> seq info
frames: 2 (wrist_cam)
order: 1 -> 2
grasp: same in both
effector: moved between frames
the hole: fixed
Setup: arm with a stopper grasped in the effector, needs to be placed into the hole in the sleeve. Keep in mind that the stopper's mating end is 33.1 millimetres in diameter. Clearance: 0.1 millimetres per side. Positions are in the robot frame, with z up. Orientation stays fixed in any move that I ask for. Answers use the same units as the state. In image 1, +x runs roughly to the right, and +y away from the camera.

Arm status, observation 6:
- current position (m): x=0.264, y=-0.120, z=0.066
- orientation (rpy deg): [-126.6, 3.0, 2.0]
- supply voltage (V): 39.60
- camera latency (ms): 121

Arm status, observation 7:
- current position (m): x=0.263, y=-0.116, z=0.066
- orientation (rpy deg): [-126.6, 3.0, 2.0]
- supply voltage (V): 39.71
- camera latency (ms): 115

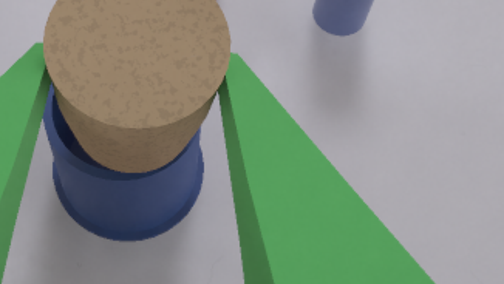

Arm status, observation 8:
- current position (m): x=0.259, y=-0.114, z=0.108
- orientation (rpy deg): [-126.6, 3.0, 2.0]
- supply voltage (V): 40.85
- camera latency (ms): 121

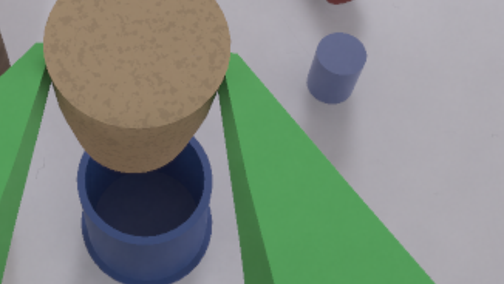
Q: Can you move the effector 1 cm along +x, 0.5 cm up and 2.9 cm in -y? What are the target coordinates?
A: x=0.269, y=-0.143, z=0.113
